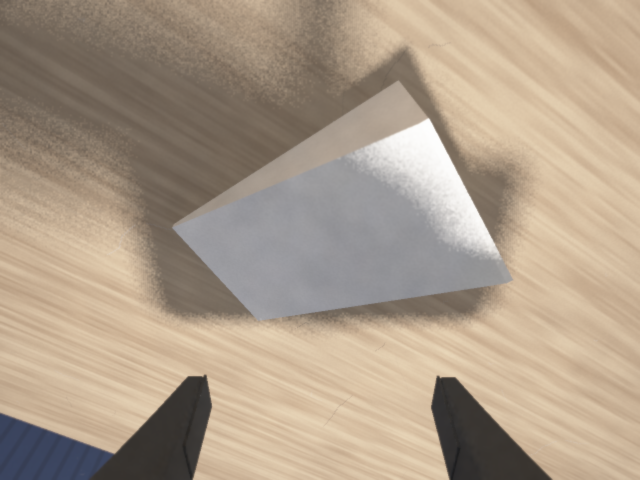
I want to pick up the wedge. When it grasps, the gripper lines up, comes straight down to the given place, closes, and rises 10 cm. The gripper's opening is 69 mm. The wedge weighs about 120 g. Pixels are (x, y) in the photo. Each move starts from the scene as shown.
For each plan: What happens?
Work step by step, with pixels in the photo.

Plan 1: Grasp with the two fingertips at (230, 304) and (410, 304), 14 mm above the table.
Way in: clear.
The fingers overlap it by 10 mm from their tips.
They meet a corner or a slope.
That's too steep for friction to hold.
Answer: It slips out of the fingers as they lift.

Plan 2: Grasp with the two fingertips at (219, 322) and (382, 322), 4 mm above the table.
Way in: clear.
The fingers overlap it by 4 mm from their tips.
They meet a corner or a slope.
That's too steep for friction to hold.
Answer: It slips out of the fingers as they lift.
